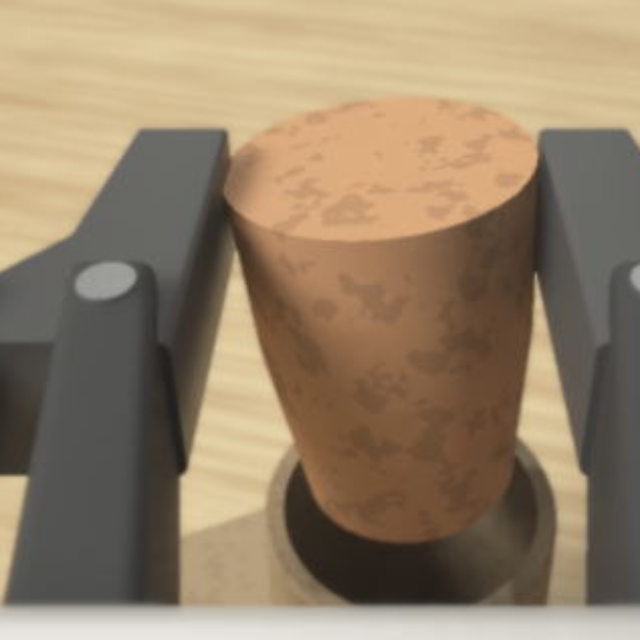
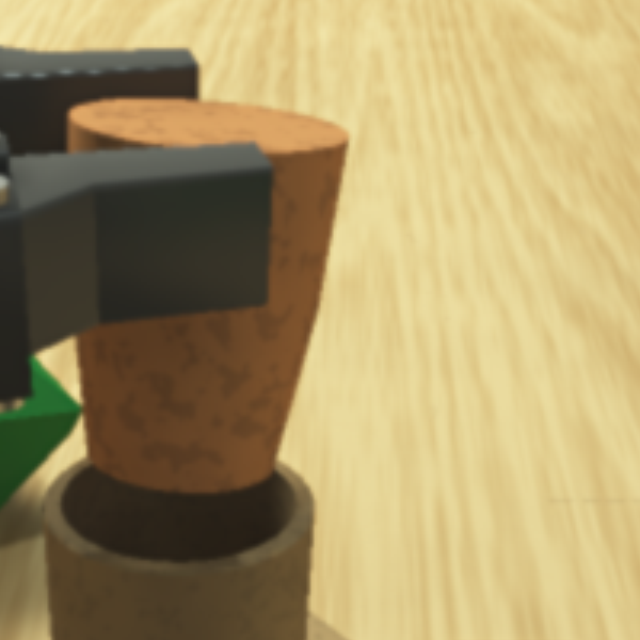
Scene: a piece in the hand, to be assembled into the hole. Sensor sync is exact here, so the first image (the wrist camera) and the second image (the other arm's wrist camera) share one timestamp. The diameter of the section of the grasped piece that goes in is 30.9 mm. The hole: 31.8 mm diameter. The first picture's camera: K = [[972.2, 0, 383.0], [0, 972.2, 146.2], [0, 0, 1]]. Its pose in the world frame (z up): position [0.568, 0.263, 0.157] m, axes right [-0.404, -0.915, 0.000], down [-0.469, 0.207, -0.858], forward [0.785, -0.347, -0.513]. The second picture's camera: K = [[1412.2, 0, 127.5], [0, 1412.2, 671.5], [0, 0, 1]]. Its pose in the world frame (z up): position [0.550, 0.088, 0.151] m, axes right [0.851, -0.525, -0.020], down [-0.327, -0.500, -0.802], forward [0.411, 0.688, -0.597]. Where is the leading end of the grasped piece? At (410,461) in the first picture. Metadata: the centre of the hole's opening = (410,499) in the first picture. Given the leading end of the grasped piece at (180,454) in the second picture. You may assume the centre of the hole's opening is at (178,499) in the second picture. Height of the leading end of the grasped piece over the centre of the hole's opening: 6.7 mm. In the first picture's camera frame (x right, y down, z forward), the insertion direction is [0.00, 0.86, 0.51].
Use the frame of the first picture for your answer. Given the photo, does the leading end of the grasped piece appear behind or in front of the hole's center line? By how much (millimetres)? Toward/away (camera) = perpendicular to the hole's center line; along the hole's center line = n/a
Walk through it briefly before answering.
The first picture: lower end at (410,461), hole at (410,499)
The second picture: lower end at (180,454), hole at (178,499)
Let g be the gap along the axis, d the offset away from the first picture's camera, and s the offset to the right in the first picture
s ≈ -0.1 mm
In the first picture it looks 4.5 mm out along the axis: 0.63 g + 0.77 d = 4.5
In the second picture it looks 5.9 mm out along the axis: 0.87 g + 0.06 d - 0.49 s = 5.9
Solving: g = 6.7 mm, d = 0.4 mm
Answer: behind, 0.4 mm
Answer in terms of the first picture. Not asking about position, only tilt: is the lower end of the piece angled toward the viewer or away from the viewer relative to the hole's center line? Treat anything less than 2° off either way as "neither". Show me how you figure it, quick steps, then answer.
If it were straight, the piece would be seen about 41° from end-on
It's seen about 47° from end-on
Its upper end leans 47 - 41 = 6° away from the viewer, so its lower end points toward the viewer
Answer: toward
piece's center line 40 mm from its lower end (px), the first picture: (379,169)
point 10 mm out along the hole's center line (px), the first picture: (411,443)
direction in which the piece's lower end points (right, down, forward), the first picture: [0.09, 0.90, 0.43]
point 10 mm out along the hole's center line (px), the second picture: (178,432)
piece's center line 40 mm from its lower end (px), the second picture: (208,134)
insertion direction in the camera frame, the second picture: [0.02, 0.80, 0.60]
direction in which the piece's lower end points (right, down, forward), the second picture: [-0.06, 0.86, 0.51]
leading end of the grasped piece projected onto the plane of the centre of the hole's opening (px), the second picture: (180,498)
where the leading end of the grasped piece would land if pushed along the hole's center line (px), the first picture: (409,497)
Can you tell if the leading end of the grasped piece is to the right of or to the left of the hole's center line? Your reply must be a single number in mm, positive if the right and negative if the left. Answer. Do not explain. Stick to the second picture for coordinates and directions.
0.3
